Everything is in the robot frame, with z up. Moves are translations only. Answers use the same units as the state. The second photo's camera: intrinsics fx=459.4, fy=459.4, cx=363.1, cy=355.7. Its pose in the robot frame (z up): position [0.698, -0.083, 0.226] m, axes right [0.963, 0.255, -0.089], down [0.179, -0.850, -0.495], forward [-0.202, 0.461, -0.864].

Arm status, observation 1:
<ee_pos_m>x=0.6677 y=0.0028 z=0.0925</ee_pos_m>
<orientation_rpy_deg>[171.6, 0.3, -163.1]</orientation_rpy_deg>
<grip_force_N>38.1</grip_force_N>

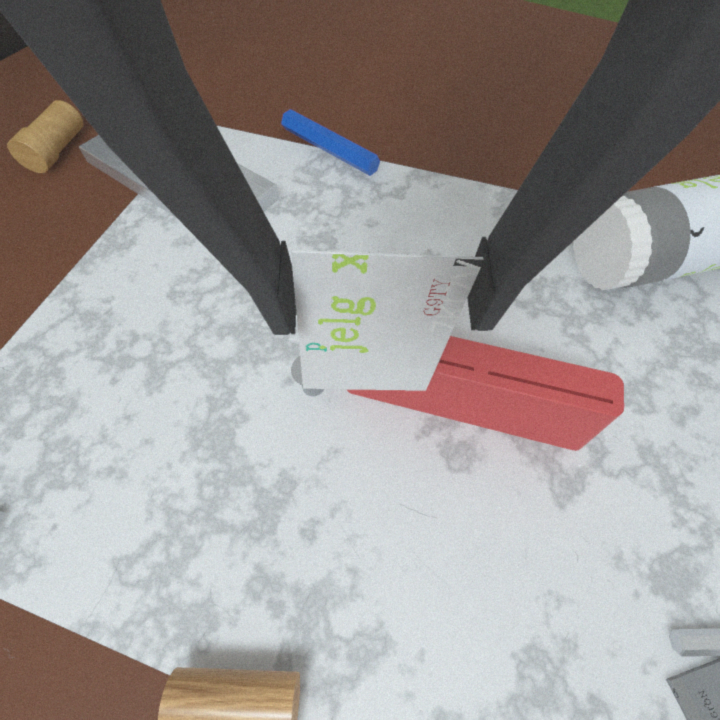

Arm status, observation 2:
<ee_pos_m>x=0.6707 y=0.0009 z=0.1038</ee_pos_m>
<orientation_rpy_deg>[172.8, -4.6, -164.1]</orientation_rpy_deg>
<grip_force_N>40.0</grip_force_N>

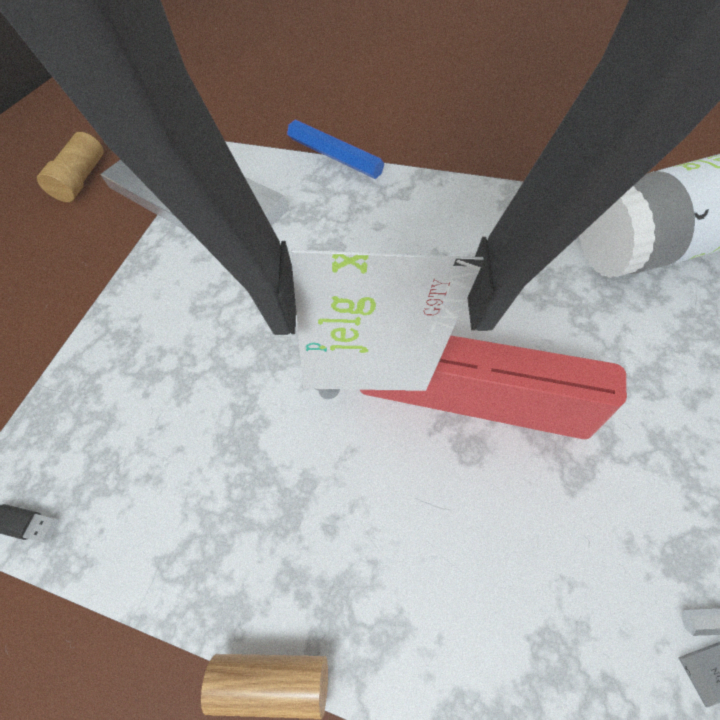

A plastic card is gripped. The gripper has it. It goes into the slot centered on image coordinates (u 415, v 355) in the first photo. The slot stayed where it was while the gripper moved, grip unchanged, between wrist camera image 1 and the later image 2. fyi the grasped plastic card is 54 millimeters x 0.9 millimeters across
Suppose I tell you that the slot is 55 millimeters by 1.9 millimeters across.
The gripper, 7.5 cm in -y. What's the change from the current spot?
x=0.0000 y=-0.0750 z=0.0000

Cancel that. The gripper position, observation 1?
x=0.6677 y=0.0028 z=0.0925
